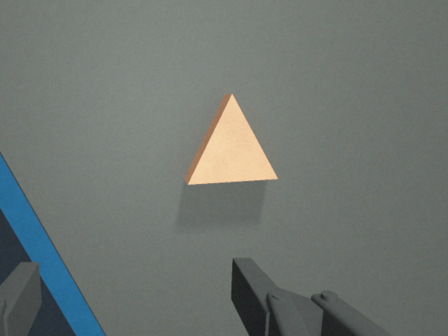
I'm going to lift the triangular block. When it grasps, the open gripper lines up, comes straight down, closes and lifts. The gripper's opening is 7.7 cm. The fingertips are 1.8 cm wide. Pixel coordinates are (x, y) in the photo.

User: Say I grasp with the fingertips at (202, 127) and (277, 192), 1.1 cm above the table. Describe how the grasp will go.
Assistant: It's held firmly, and lifts cleanly.
